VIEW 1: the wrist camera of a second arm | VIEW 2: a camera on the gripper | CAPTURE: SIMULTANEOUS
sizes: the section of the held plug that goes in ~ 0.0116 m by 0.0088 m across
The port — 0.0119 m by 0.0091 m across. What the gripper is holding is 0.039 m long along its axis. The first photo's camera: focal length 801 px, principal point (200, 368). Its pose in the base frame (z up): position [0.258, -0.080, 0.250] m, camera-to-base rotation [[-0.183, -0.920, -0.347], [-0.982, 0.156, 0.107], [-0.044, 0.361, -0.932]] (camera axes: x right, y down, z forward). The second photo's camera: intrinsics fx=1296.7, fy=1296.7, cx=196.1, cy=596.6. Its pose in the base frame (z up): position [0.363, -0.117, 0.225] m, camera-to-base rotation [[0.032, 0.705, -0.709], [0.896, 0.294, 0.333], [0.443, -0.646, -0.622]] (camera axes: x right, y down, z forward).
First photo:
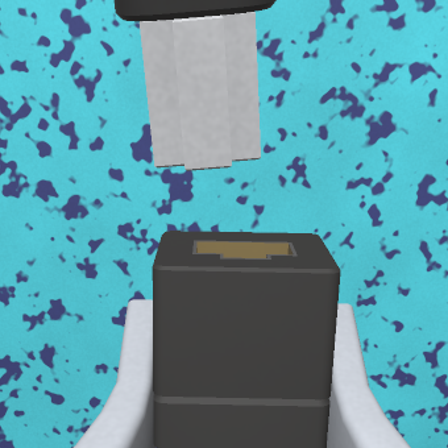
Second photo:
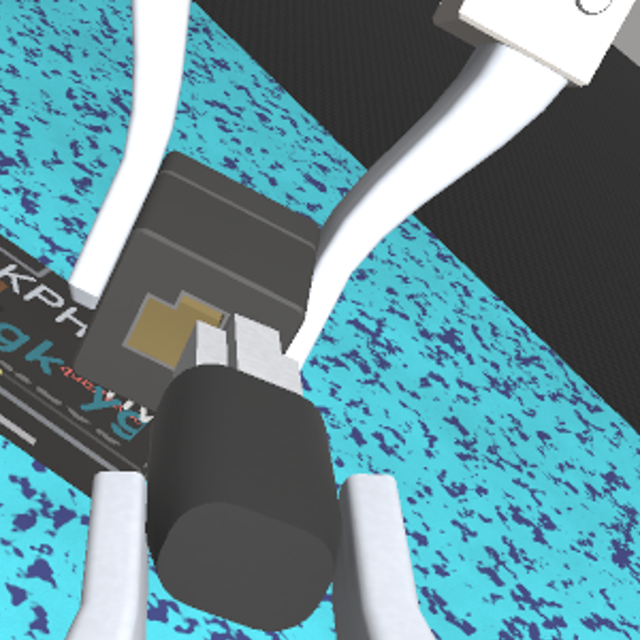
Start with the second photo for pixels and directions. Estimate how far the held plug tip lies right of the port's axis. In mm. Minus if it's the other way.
6.1
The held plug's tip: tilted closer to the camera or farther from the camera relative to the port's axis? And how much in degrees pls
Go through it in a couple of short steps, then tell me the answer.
Tip at (235, 366)
30 mm back along its center line: (242, 509)
If it were straight, that would be at (192, 535)
The difference has a component of 35.7 px closer to the camera
At about 9.11 px/mm, that's 35.7 / 9.11 = 3.9 mm
Its back end leans asin(3.9 / 30) = 7° that way, so its tip points farther from the camera
=> farther, 7°
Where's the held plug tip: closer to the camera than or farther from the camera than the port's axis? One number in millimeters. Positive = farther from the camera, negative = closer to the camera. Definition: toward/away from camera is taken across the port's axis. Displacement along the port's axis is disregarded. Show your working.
The second photo: tip at (235, 366), port at (184, 343)
The first photo: tip at (206, 156), port at (243, 248)
Let g be the gap along the axis, d the offset away from the second photo's camera, and s the offset to the right in the second photo
s ≈ 6.1 mm
In the second photo it looks 0.6 mm out along the axis: 0.5 g + 0.86 d - 0.03 s = 0.6
In the first photo it looks 10.1 mm out along the axis: 0.98 g + 0.21 d - 0.05 s = 10.1
Solving: g = 11.9 mm, d = -6.0 mm
=> -6.0
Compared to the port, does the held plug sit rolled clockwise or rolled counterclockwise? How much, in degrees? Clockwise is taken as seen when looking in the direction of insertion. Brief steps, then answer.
Across its tip, its midline runs from (184, 346) to (284, 386)
Matched to the port, that would run from (185, 344) to (283, 388)
So it's rolled about 2° counterclockwise
=> counterclockwise, 2°
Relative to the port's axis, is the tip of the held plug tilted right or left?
left
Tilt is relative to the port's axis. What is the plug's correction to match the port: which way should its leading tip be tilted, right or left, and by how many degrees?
Right, 7 degrees
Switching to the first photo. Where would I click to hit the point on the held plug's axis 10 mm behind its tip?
(200, 62)
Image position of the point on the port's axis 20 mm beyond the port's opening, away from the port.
(249, 79)
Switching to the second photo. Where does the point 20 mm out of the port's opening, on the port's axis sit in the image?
(154, 437)
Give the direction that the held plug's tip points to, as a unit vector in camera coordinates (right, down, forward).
[0.00, -0.56, 0.83]
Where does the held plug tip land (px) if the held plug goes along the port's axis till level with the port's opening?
(248, 313)
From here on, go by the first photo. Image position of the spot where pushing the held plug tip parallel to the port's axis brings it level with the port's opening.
(204, 260)
